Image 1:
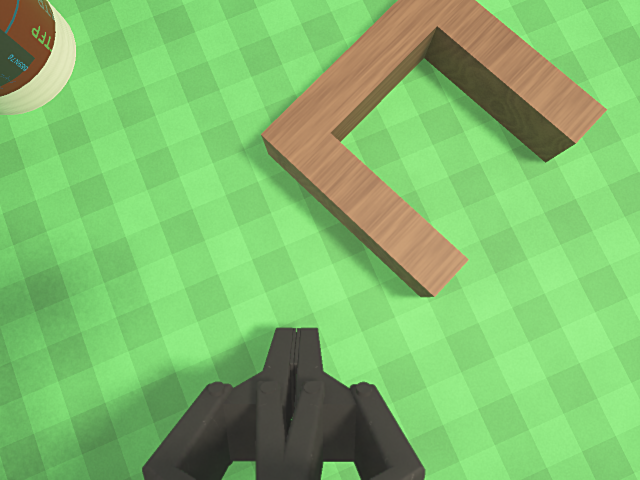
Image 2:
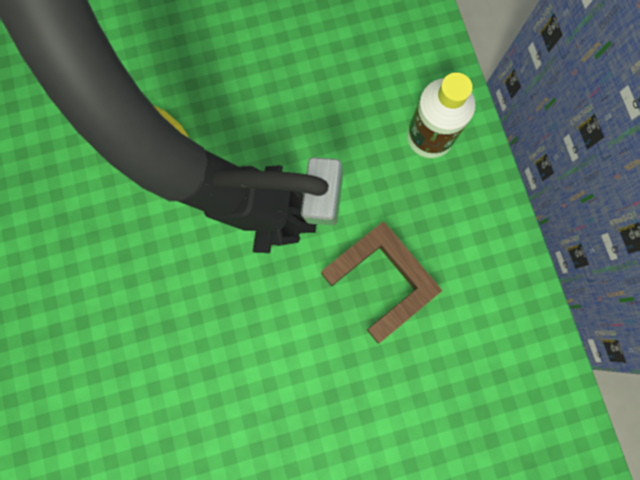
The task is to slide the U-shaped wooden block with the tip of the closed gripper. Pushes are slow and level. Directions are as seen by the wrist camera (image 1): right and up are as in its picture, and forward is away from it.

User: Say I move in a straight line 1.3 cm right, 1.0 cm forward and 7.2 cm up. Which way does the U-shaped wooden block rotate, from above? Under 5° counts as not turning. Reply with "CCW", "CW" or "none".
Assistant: CW

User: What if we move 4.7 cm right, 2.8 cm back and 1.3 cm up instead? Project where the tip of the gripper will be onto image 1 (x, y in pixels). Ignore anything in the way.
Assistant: (445, 334)

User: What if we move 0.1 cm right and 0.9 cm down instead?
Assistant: (301, 378)

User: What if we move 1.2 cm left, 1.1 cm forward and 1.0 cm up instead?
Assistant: (269, 320)
